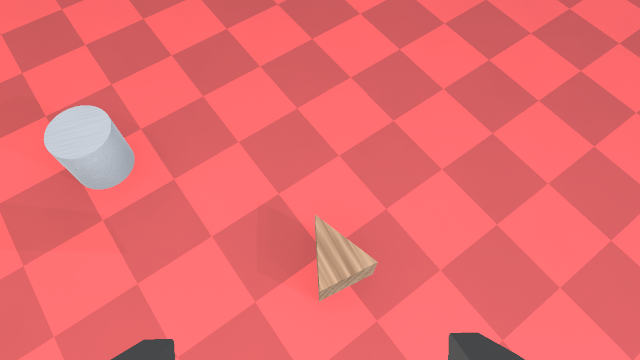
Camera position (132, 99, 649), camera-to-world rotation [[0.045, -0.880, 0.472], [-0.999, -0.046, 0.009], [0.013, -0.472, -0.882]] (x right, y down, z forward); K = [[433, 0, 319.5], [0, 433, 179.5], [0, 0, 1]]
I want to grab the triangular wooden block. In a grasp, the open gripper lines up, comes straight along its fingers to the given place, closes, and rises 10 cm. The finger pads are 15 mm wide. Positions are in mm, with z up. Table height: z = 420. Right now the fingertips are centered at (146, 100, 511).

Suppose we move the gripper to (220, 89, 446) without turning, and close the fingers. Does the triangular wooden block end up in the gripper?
No

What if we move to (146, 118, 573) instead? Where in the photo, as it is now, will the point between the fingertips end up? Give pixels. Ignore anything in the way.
(211, 313)

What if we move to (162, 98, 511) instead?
(322, 304)

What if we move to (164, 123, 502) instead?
(247, 299)

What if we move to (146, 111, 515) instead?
(275, 354)
